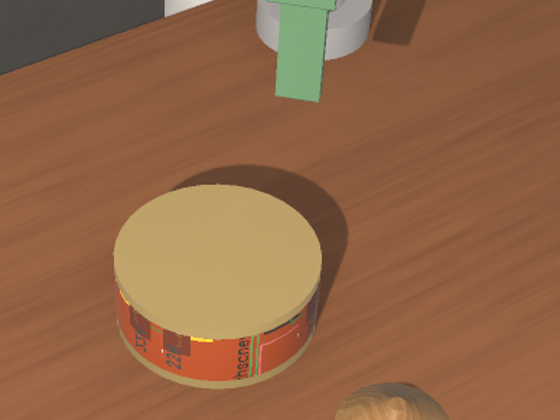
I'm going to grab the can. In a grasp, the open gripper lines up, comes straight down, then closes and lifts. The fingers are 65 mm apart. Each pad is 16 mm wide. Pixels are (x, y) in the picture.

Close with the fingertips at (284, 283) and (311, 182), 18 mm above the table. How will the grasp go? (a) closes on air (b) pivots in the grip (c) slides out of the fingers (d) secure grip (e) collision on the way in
e
